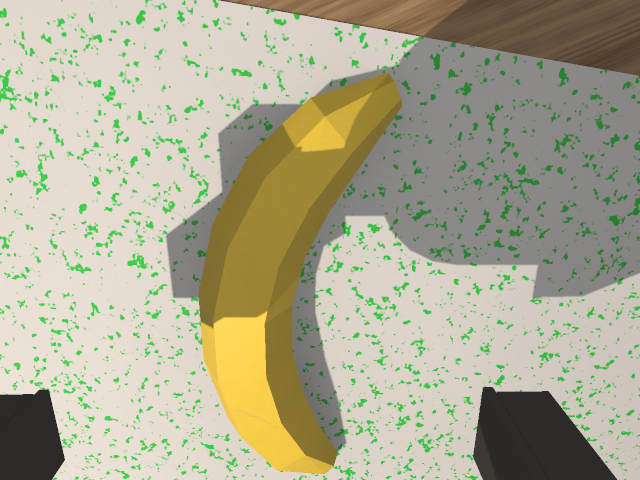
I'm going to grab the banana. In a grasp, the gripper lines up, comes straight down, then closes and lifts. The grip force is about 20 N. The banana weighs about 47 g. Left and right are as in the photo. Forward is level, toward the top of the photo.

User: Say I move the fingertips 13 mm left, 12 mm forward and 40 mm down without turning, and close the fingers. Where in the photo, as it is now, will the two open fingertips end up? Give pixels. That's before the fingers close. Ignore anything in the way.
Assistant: (79, 294) and (390, 293)

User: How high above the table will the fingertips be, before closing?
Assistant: 7 mm

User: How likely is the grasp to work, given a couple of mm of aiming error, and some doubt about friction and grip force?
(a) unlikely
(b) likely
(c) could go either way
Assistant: b

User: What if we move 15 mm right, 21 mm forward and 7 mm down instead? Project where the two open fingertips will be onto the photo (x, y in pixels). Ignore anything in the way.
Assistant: (126, 321) and (545, 320)

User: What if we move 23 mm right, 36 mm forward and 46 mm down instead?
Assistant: (199, 211) and (512, 211)

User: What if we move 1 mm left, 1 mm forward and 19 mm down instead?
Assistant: (94, 369) and (447, 368)

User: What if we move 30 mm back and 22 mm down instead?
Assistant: (119, 455) and (439, 453)

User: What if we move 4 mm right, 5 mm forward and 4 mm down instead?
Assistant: (82, 391) and (489, 389)
